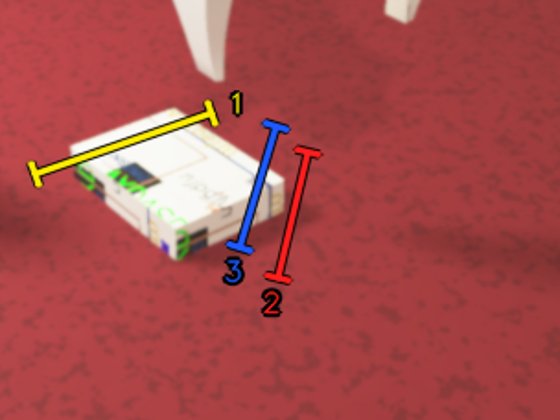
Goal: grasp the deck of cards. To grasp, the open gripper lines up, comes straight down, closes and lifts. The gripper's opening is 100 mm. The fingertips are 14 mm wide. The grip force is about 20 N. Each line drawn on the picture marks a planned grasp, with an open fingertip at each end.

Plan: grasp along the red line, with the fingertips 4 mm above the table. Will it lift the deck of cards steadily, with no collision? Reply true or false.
false
